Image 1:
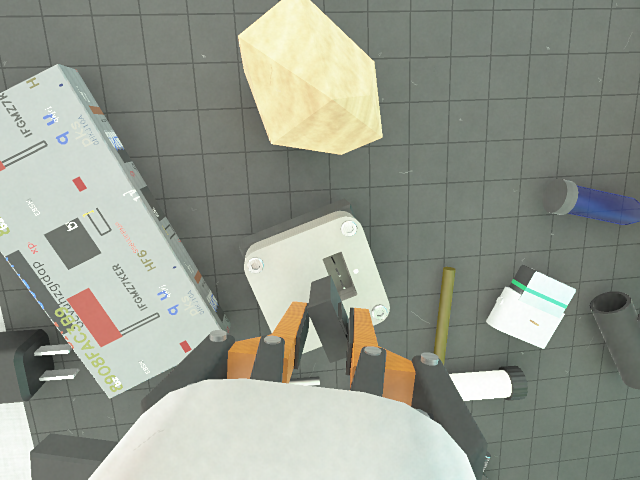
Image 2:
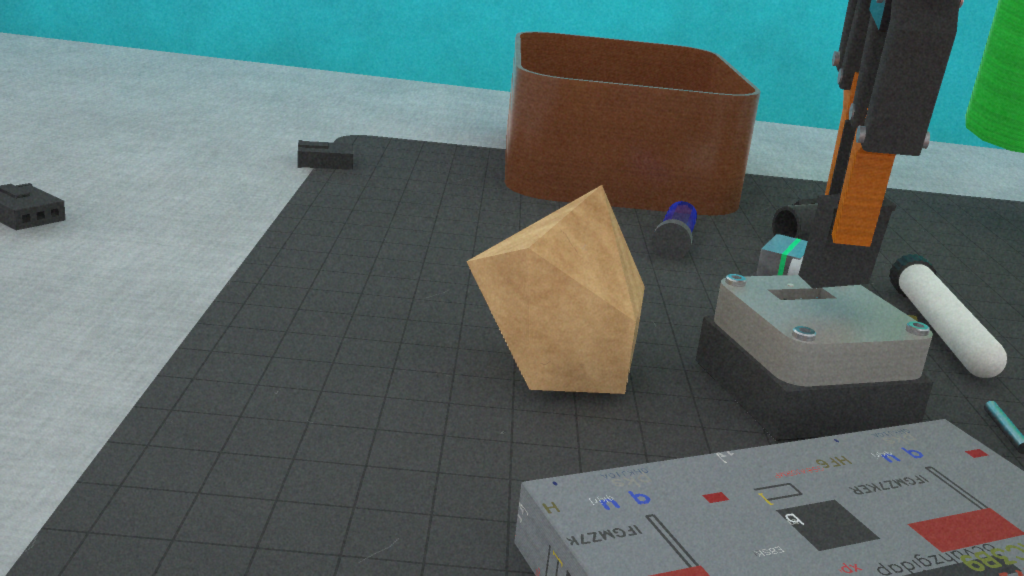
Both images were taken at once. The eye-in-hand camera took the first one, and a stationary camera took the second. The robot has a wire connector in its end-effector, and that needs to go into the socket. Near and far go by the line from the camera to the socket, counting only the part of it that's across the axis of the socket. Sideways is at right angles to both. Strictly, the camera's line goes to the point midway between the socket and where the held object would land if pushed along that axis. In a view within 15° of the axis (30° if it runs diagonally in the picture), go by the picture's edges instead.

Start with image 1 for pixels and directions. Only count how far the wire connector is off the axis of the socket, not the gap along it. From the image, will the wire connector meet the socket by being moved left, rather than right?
No
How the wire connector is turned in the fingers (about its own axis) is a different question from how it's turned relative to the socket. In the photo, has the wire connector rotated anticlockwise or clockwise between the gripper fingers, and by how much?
It has rotated 25.9° anticlockwise between the fingers.
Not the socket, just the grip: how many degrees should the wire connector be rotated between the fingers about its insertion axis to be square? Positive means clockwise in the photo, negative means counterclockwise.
25.9°
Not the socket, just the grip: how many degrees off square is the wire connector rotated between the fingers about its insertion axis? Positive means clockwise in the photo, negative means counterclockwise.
-25.9°
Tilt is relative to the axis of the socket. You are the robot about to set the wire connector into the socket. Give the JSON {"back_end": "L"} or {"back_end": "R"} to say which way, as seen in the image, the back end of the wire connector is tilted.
{"back_end": "L"}
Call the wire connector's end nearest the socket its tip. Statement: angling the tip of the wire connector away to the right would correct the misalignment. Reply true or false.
false
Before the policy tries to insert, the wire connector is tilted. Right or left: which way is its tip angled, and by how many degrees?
Right, 7.8 degrees
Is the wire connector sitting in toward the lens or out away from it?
out
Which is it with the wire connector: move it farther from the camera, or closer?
Move it closer to the camera, 5 mm.
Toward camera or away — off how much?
5 mm away from the camera.
